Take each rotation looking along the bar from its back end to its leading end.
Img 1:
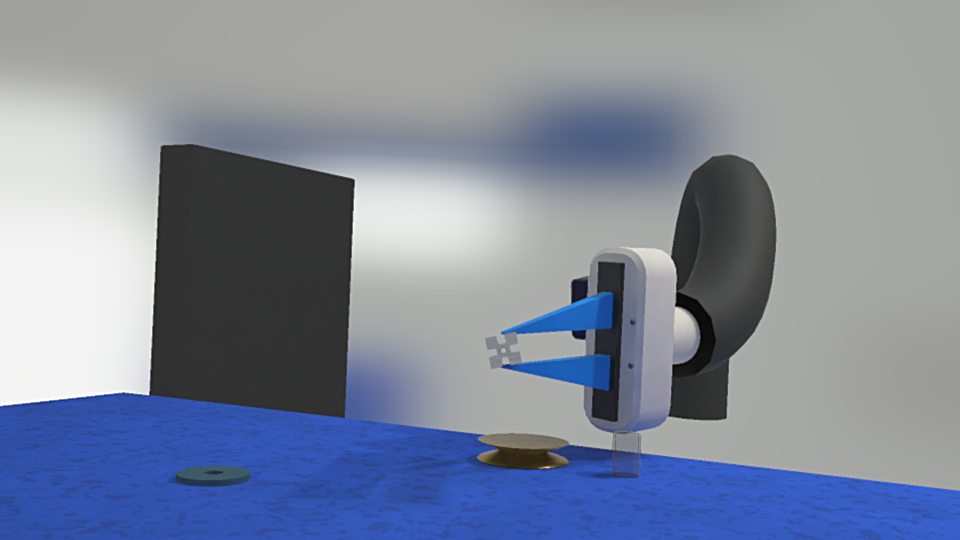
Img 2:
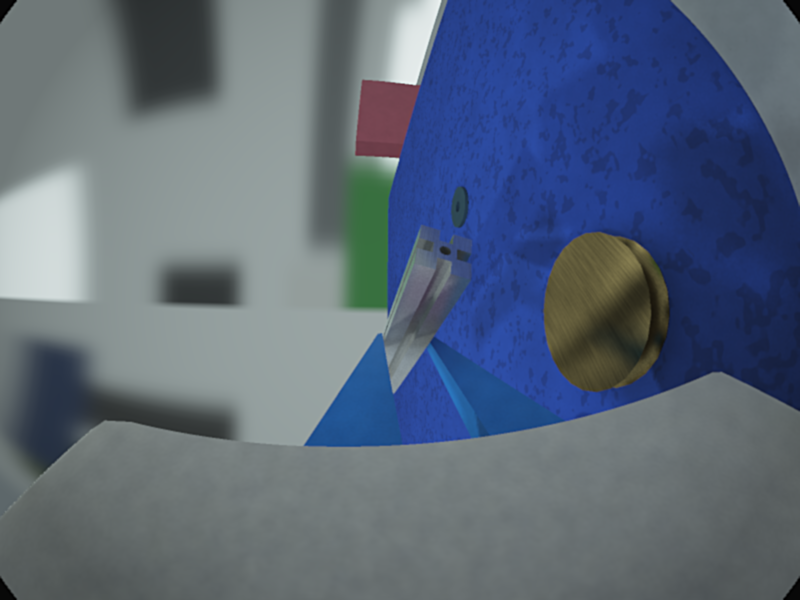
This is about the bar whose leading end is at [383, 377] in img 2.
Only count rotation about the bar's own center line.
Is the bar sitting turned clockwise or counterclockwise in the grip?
clockwise
